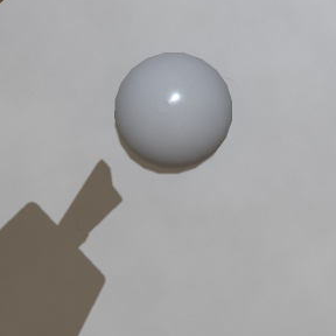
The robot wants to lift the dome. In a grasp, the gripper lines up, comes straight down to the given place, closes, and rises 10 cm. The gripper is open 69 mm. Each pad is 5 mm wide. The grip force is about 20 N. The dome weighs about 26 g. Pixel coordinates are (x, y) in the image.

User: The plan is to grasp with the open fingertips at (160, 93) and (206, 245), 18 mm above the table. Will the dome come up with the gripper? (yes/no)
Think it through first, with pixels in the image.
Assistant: Way in: a finger hits the dome at (157, 91).
Answer: no
